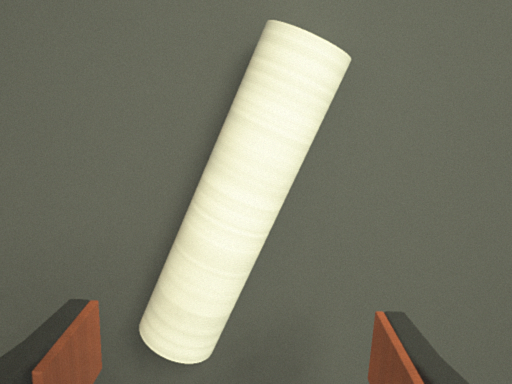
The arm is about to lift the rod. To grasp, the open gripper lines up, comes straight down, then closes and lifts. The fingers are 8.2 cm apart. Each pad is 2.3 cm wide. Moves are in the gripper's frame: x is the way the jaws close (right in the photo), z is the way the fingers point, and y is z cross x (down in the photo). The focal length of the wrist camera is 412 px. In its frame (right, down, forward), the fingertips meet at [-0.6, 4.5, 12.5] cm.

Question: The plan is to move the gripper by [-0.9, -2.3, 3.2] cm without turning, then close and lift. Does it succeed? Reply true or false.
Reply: false

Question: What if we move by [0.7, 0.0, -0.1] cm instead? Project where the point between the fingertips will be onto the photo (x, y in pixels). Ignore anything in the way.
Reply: [259, 342]

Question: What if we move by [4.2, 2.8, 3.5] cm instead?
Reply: [344, 356]

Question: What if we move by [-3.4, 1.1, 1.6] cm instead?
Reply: [139, 336]

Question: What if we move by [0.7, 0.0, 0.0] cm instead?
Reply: [259, 340]

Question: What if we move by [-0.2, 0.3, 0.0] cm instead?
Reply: [227, 347]

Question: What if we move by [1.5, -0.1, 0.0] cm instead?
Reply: [285, 338]
